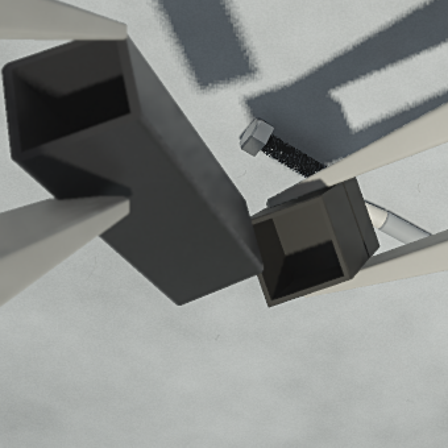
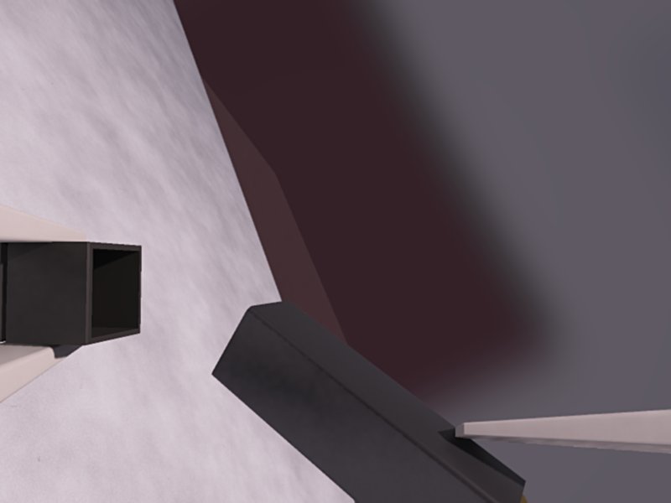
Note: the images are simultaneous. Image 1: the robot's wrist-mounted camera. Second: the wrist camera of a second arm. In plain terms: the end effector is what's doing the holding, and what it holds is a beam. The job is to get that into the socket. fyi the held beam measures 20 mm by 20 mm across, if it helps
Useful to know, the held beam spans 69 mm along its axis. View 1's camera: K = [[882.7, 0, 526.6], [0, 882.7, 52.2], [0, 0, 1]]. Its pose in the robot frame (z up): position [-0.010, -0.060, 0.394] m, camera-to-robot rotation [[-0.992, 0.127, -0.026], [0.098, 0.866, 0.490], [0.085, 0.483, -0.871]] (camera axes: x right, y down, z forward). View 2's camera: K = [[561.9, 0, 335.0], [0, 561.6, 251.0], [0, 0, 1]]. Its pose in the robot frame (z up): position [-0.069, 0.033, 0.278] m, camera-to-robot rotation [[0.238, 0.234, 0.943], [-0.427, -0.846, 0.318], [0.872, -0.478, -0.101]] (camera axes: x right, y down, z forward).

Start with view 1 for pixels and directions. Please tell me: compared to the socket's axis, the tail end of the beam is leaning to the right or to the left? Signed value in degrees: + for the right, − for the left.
0
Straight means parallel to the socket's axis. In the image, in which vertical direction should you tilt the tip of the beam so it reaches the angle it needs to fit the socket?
Up
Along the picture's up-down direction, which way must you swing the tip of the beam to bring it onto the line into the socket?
Upward
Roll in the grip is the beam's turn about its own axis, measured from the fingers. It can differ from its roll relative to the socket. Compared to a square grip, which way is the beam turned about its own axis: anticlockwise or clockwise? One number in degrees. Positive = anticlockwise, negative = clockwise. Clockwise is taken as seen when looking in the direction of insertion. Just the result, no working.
24
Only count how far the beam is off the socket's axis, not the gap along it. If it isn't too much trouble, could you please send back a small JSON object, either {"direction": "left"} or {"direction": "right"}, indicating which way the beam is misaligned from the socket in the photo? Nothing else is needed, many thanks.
{"direction": "left"}
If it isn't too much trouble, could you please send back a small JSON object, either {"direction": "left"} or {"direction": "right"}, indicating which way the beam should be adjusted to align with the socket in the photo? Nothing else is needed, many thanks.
{"direction": "right"}
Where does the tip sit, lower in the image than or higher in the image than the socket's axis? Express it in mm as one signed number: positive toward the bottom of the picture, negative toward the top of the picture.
-8.3
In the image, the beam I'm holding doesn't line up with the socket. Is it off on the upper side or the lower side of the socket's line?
upper
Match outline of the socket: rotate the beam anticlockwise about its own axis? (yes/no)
no
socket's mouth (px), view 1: x=294, y=251
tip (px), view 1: x=211, y=249
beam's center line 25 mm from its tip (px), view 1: x=170, y=203
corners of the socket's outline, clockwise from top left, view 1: x=245, y=227, x=318, y=201, x=344, y=276, x=271, y=301
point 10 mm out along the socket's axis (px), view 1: x=282, y=261
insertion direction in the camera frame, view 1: [0.04, -0.02, 1.00]
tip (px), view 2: x=252, y=336
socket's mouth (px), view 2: x=117, y=291
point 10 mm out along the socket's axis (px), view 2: x=154, y=291
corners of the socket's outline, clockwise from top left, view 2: x=92, y=248, x=139, y=250, x=138, y=328, x=91, y=338
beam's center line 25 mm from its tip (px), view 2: x=330, y=399
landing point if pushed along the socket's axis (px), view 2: x=129, y=332
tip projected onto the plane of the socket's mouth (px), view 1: x=260, y=219
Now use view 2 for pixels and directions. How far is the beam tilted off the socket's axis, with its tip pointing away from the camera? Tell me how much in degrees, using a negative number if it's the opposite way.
9
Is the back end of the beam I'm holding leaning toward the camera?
Yes.
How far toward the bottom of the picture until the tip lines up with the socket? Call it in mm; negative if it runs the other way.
-10.2
